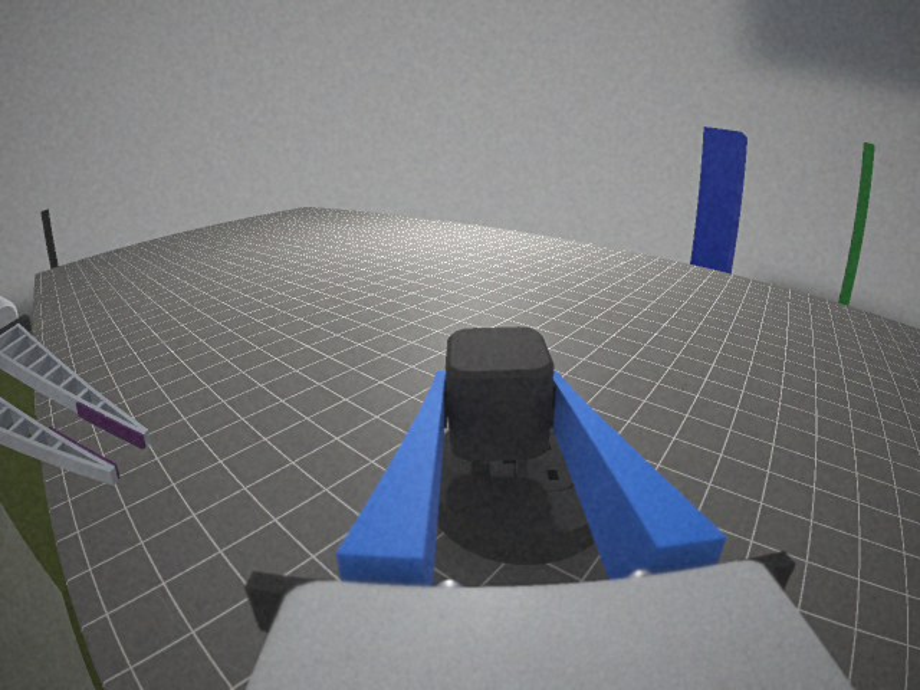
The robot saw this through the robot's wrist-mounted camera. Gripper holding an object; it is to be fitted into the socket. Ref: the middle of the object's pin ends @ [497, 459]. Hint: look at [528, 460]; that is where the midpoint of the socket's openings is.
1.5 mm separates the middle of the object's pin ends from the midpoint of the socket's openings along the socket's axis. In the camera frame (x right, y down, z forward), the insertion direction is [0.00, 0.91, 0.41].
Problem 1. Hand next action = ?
Swing the object's upper end 2° to the right, pivoting on its leading end. Shift the object 14.1 mm to the right and 2.9 mm away from the viewer. Then push it straight in.

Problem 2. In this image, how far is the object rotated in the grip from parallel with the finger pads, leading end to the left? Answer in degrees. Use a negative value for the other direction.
-2

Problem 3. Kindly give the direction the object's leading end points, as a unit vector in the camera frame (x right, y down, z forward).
[0.04, 0.91, 0.40]

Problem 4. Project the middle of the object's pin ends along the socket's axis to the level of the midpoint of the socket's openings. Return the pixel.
[497, 461]

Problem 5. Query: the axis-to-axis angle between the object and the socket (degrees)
2°
